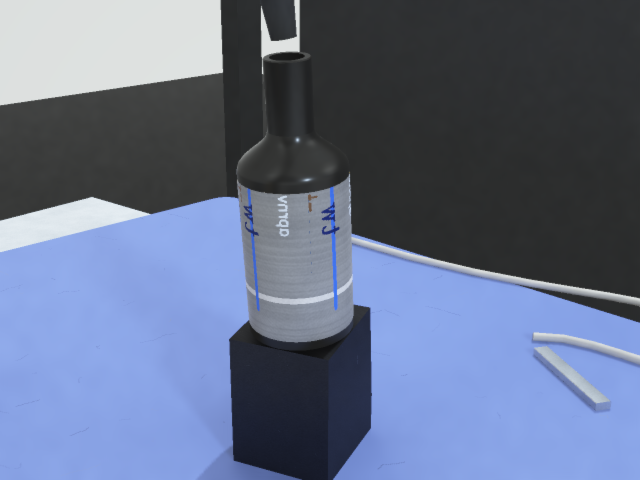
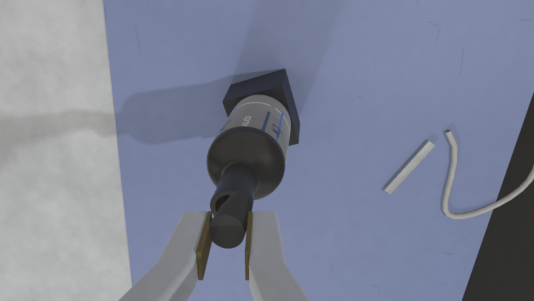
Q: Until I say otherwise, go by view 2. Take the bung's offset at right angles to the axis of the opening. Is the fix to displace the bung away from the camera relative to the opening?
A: Yes
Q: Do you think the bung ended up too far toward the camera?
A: Yes
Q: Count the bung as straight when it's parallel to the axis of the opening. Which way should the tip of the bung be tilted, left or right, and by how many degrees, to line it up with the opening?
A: Left, 4 degrees
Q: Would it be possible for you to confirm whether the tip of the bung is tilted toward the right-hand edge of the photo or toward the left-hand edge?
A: It is tilted toward the right-hand edge.
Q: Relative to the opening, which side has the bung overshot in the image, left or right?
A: Right
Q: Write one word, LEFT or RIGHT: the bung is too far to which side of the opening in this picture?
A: RIGHT
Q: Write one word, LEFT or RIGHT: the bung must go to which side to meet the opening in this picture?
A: LEFT
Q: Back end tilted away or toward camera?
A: toward
